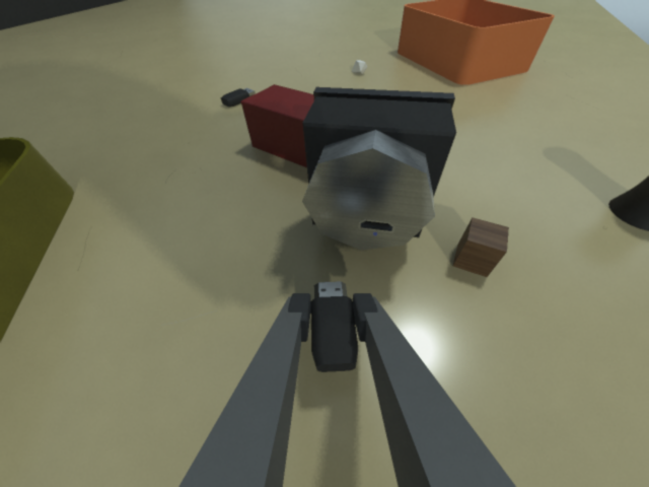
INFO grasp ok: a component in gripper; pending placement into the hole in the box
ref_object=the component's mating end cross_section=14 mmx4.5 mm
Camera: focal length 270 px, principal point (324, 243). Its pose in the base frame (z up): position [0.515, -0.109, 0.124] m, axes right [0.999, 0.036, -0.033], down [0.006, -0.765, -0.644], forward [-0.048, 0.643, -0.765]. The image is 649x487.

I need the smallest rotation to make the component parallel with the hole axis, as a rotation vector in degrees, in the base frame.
[3, -1, -15]

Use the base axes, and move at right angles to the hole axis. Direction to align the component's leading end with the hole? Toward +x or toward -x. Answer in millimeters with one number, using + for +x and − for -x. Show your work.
Move to the right ≈ 16.0 mm, along [0.98, -0.17, -0.05]
Move away from the viewer ≈ -15.6 mm, along [-0.05, 0.01, -1.00]
x: 16.0 × 0.98 + -15.6 × -0.05 = 16.5 mm
Final answer: +16.5

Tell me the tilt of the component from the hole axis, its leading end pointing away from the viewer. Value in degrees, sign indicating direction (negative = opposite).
+4

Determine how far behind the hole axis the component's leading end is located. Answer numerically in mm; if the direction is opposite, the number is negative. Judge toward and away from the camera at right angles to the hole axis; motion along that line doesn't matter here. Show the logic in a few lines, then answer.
Leading end at (329, 284), hole at (376, 225)
Gap along the axis ≈ 25.2 mm
Pushed straight in, it lands at (339, 241)
Its miss has a component of 21.9 px away from the viewer
Scale that way ≈ 1.41 px/mm
Offset = 21.9 / 1.41 = 15.5 mm
Final answer: +15.5

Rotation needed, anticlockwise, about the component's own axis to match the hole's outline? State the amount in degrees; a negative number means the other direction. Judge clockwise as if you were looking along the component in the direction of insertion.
+1

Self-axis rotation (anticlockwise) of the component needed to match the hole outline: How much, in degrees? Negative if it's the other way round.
+1

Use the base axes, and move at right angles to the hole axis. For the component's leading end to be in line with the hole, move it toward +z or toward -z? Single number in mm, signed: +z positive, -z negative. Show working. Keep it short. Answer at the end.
Move to the right ≈ 16.0 mm, along [0.98, -0.17, -0.05]
Move away from the viewer ≈ -15.6 mm, along [-0.05, 0.01, -1.00]
z: 16.0 × -0.05 + -15.6 × -1.0 = 14.8 mm
Final answer: +14.8

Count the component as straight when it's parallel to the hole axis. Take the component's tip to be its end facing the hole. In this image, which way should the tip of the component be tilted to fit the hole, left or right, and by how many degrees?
Right, 14 degrees

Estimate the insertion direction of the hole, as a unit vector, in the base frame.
[0.17, 0.99, 0.00]
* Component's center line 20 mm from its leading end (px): (333, 326)
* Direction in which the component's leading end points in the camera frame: [-0.05, -0.72, 0.69]
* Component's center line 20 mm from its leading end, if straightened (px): (320, 327)
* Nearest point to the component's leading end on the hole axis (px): (371, 271)
